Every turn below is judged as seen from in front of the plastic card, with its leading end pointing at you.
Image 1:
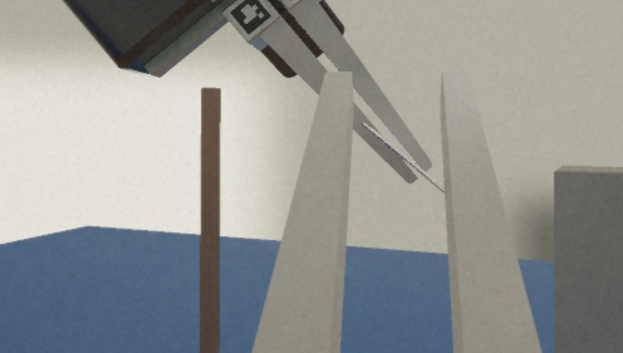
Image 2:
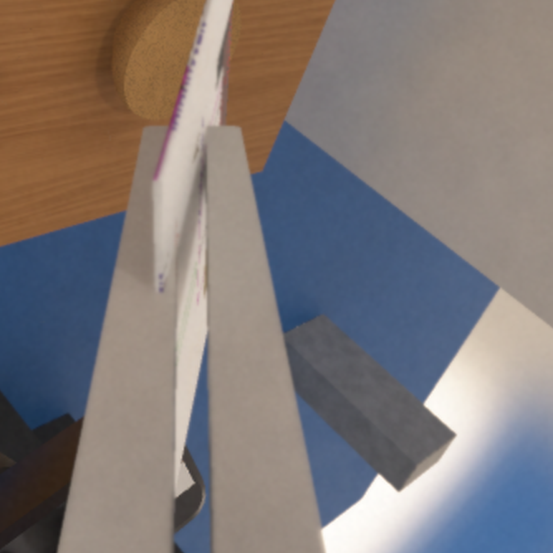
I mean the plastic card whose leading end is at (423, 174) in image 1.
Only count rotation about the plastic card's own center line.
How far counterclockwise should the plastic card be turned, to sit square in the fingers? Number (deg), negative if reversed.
-10.1
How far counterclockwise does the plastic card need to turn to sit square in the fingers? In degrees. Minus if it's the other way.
-10.1
